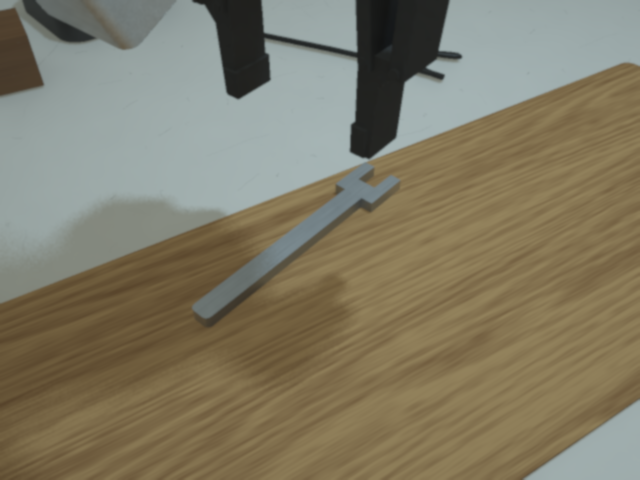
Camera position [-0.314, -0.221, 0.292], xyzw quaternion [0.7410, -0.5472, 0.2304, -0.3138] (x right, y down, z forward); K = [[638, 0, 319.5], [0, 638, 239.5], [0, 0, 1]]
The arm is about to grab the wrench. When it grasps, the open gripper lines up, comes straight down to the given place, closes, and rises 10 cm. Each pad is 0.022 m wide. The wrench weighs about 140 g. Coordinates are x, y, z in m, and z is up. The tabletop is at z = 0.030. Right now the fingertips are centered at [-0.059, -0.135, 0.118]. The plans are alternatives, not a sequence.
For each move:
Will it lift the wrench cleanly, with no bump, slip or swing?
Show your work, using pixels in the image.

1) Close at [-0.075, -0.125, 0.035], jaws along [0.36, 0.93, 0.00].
Open fingertips: [239, 224] and [333, 278]
Their height above the table: 0.005 m
Way in: clear.
The fingers overlap it by 0.003 m from their tips.
Width at the pads: 0.013 m
Once gripped, the pads press on it head-on.
Weight: about 140 g
Center of mass: [309, 232], 0.021 m horizontally from the middle of where it's gripped
The pads can hold that.
Answer: Yes.

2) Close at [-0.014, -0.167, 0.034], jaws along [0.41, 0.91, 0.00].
Open fingertips: [336, 175] and [426, 224]
Their height above the table: 0.004 m
Way in: clear.
The fingers overlap it by 0.004 m from their tips.
Width at the pads: 0.030 m
Once gripped, the pads press on it head-on.
Weight: about 140 g
Center of mass: [309, 232], 0.050 m horizontally from the middle of where it's gripped
The pads can hold that.
Answer: Yes.

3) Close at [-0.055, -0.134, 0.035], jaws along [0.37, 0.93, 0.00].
Open fingertips: [265, 206] and [357, 257]
Their height above the table: 0.005 m
Way in: clear.
The fingers overlap it by 0.003 m from their tips.
Width at the pads: 0.013 m
Once gripped, the pads press on it head-on.
Weight: about 140 g
Center of mass: [309, 232], 0.001 m horizontally from the middle of where it's gripped
The pads can hold that.
Answer: Yes.

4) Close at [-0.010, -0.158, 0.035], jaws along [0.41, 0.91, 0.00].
Open fingertips: [326, 168] and [414, 216]
Their height above the table: 0.005 m
Way in: clear.
The fingers overlap it by 0.003 m from their tips.
Width at the pads: 0.028 m
Once gripped, the pads press on it head-on.
Weight: about 140 g
Center of mass: [309, 232], 0.050 m horizontally from the middle of where it's gripped
The pads can hold that.
Answer: Yes.

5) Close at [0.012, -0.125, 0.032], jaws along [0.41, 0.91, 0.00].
Open fingertips: [289, 144] and [369, 186]
Their height above the table: 0.002 m
Way in: a finger hits the wrench at [358, 190].
Answer: No.

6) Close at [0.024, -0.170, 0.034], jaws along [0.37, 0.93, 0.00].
Open fingertips: [355, 144] and [443, 185]
Their height above the table: 0.004 m
Way in: clear.
Between the pads: nothing. They close 0.004 m to the side of it.
Answer: No.

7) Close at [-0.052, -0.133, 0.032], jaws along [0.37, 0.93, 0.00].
Open fingertips: [266, 206] and [357, 257]
Their height above the table: 0.002 m
Way in: clear.
The fingers overlap it by 0.005 m from their tips.
Width at the pads: 0.012 m
Once gripped, the pads press on it head-on.
Weight: about 140 g
Center of mass: [309, 232], 0.003 m horizontally from the middle of where it's gripped
The pads can hold that.
Answer: Yes.

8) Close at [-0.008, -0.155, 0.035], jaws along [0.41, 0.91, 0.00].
Open fingertips: [322, 165] and [409, 212]
Their height above the table: 0.005 m
Way in: clear.
The fingers overlap it by 0.003 m from their tips.
Width at the pads: 0.028 m
Once gripped, the pads press on it head-on.
Weight: about 140 g
Center of mass: [309, 232], 0.051 m horizontally from the middle of where it's gripped
The pads can hold that.
Answer: Yes.
